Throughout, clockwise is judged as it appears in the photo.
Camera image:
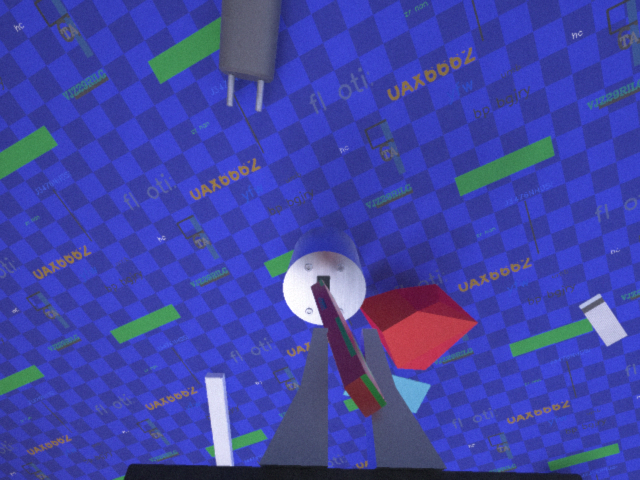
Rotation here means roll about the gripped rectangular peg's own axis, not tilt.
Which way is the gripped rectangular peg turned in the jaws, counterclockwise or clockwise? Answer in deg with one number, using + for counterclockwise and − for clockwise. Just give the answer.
31.7
